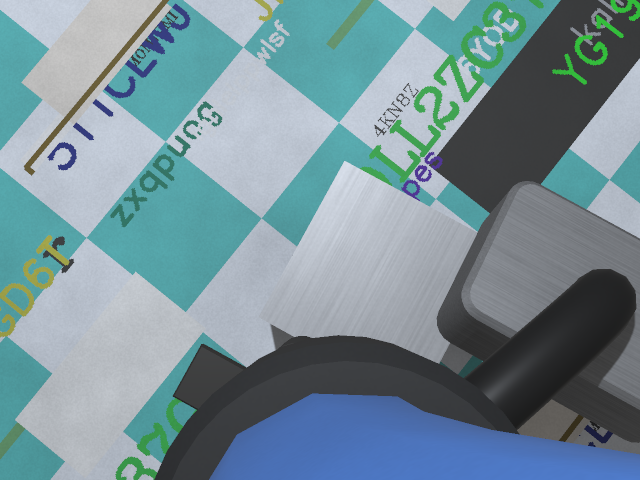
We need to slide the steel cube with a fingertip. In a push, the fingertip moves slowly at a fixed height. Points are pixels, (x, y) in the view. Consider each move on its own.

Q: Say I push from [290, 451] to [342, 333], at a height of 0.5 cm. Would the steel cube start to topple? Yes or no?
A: No

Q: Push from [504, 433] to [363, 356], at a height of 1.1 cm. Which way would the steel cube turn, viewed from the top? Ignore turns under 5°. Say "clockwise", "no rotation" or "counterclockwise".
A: clockwise

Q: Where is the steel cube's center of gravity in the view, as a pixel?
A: [374, 284]

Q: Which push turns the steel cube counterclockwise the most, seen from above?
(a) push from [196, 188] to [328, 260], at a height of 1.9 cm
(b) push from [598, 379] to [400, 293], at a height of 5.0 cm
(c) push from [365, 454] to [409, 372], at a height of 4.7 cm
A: (c)

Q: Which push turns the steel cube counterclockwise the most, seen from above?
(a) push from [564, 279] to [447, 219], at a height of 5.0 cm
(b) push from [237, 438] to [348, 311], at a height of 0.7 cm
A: (a)
